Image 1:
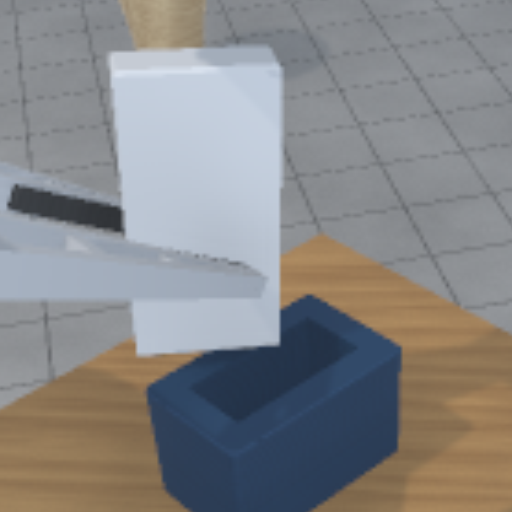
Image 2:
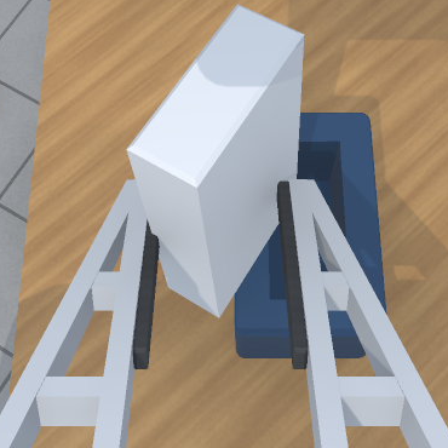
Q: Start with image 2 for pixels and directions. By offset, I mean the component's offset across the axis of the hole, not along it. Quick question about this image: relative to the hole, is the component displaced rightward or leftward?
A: It's displaced leftward.
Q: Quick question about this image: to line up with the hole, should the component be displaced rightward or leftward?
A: It should be displaced rightward.
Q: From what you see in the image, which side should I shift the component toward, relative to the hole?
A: The right
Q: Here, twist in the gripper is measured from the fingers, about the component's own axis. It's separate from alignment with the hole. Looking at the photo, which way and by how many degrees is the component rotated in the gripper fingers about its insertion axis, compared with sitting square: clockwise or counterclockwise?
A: clockwise, 32°
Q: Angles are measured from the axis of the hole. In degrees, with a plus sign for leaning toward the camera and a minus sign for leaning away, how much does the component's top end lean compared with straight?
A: -7°
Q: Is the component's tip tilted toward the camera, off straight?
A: Yes.
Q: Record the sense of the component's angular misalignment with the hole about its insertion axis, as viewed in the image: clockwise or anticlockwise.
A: clockwise
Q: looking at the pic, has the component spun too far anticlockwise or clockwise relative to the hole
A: clockwise
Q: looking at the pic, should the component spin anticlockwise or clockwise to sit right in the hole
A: anticlockwise
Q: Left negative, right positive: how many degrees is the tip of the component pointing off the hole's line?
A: 3°
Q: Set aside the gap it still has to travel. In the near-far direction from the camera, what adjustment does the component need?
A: Move it farther from the camera.
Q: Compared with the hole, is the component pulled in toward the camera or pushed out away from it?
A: Pulled in
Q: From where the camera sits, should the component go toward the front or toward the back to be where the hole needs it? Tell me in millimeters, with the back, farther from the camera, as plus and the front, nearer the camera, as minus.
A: +7.6 mm
